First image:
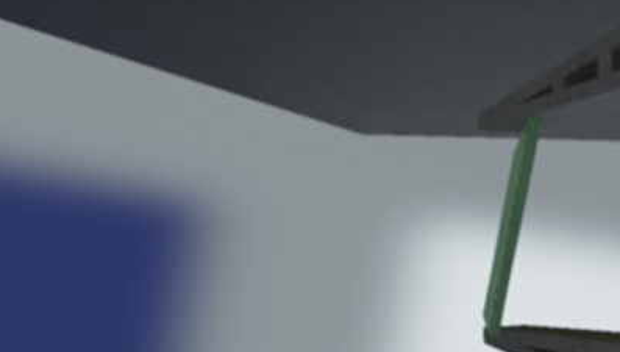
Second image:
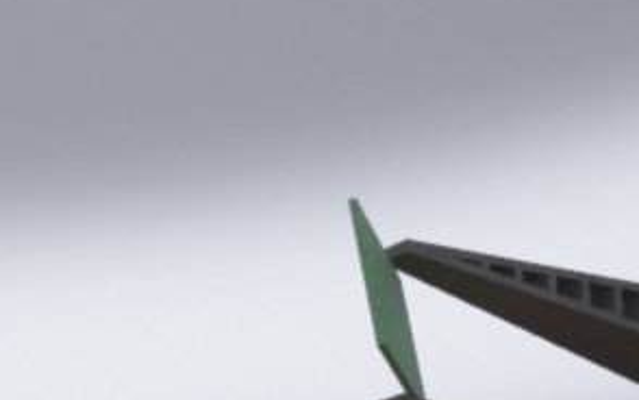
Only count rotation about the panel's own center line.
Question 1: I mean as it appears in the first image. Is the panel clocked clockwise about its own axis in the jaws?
Yes

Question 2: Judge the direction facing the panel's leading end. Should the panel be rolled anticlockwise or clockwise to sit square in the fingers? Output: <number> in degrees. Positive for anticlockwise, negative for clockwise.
-12

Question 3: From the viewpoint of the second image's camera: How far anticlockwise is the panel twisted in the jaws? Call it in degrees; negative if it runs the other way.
12

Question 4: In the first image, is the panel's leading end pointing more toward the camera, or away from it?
Away
